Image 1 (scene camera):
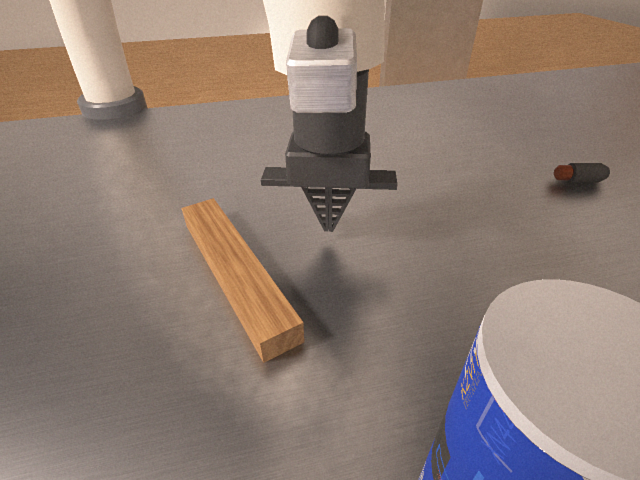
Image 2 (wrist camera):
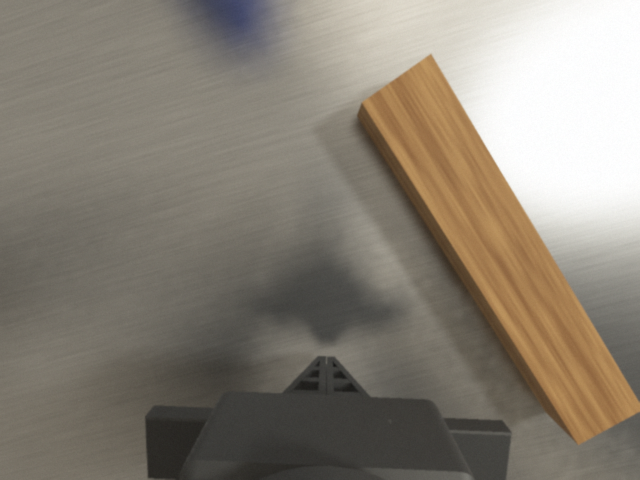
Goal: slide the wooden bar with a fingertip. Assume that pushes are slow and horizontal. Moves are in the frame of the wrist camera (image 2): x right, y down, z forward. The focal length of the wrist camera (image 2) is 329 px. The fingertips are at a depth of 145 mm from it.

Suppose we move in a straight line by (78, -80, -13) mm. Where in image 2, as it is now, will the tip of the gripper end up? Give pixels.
(520, 173)

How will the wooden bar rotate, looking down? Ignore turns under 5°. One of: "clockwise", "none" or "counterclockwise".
clockwise
